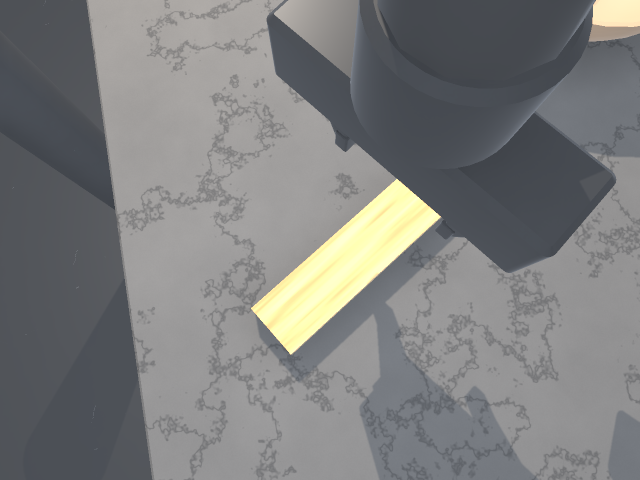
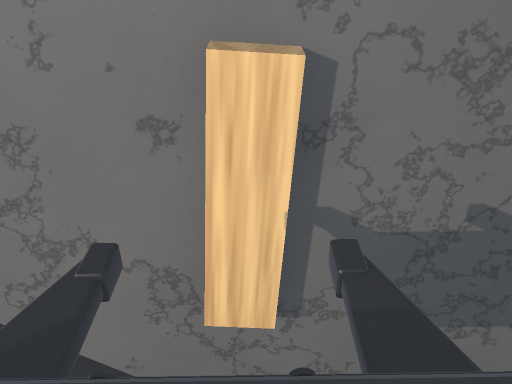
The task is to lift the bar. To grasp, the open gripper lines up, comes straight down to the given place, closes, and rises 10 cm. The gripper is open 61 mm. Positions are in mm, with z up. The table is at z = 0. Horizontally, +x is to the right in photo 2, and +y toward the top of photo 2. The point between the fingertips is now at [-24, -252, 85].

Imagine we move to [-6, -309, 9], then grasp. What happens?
A finger hits the bar on the way in.

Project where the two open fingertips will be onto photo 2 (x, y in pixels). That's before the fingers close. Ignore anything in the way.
[212, 253] and [332, 251]

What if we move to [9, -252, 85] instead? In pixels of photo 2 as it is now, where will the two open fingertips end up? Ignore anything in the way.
[232, 255] and [440, 251]

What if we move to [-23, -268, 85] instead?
[133, 296] and [329, 293]

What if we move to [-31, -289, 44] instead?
[144, 265] and [291, 262]
